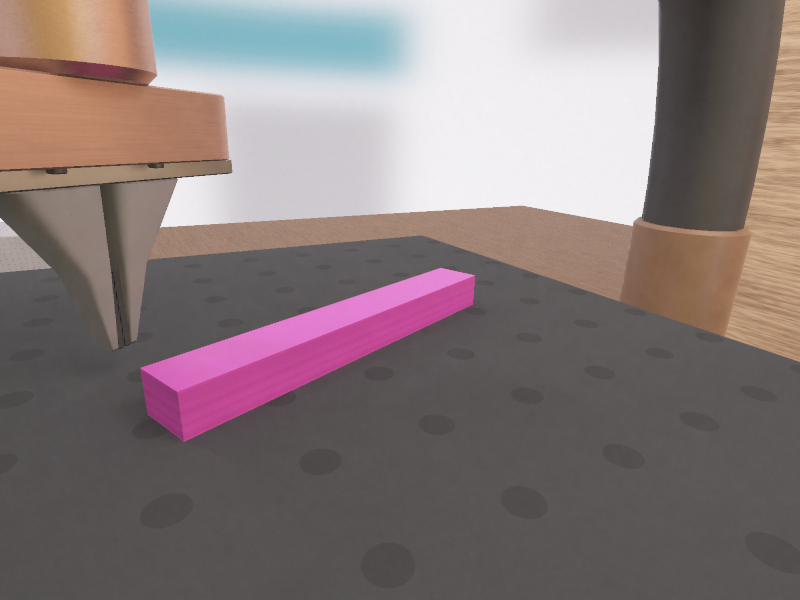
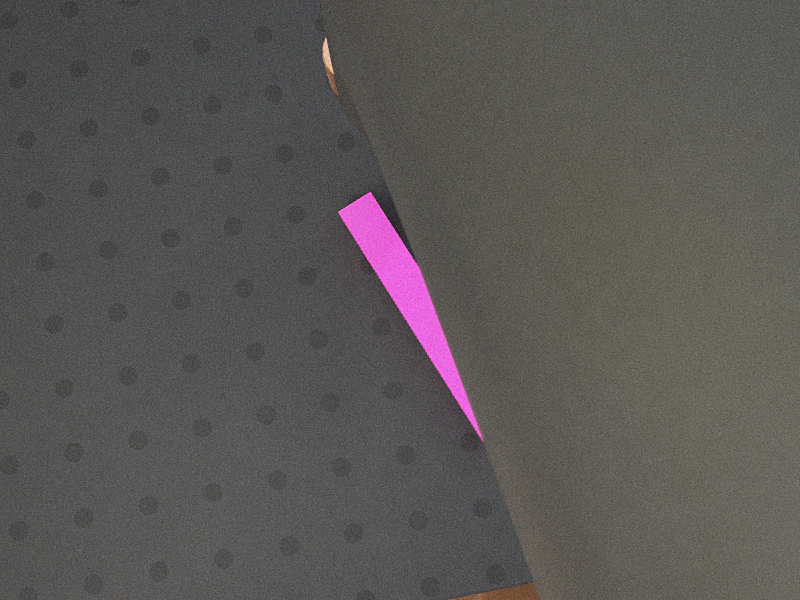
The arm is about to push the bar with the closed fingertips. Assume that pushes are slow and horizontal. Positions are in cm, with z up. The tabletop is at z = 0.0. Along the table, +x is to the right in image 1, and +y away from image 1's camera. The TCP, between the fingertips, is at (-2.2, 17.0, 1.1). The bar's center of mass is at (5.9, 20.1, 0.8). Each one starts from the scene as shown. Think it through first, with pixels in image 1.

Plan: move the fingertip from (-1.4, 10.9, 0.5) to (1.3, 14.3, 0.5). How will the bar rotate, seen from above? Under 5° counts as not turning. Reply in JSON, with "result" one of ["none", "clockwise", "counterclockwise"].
Center of mass: (353, 327)
Path: (12, 473) to (186, 402)
The line of the push goes through the center of mass.
That leaves almost no lever to turn it.
Answer: {"result": "none"}

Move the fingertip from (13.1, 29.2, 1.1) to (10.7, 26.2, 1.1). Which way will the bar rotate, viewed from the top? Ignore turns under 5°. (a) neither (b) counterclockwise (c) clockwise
Center of mass: (353, 327)
Path: (488, 269) to (453, 282)
The line of the push goes through the center of mass.
That leaves almost no lever to turn it.
Answer: a
